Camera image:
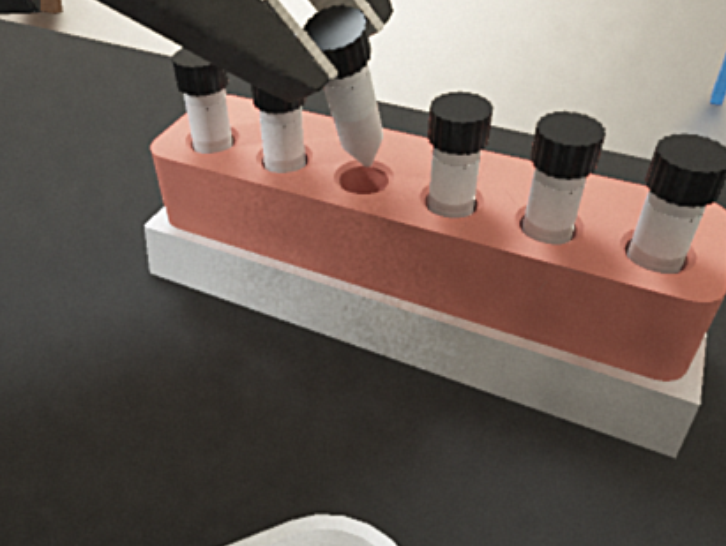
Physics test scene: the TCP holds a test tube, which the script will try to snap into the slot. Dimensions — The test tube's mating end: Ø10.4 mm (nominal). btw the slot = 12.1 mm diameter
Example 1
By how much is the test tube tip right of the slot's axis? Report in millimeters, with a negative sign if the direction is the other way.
1
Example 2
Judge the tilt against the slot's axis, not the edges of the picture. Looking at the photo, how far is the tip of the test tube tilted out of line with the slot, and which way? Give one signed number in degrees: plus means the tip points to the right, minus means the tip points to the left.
10°
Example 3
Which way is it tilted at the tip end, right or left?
right
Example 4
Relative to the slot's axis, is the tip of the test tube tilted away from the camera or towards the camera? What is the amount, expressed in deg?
away, 16°
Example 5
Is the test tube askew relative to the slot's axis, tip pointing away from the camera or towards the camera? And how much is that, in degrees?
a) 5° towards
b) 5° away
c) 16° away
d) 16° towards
c
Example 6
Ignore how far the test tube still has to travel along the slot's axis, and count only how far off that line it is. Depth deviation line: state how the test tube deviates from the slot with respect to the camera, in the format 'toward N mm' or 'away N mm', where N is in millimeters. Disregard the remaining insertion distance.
away 5 mm
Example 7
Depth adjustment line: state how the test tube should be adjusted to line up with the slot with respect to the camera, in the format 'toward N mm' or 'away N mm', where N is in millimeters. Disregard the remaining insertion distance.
toward 5 mm
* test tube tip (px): (367, 163)
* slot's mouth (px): (363, 176)
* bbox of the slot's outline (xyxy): [338, 162, 388, 191]
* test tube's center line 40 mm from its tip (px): (336, 37)
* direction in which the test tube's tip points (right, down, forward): [0.23, 0.55, 0.81]
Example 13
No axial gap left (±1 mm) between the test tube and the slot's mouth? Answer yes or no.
yes
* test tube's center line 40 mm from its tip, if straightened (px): (369, 5)
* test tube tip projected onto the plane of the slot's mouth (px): (367, 164)
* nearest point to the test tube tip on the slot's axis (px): (363, 174)
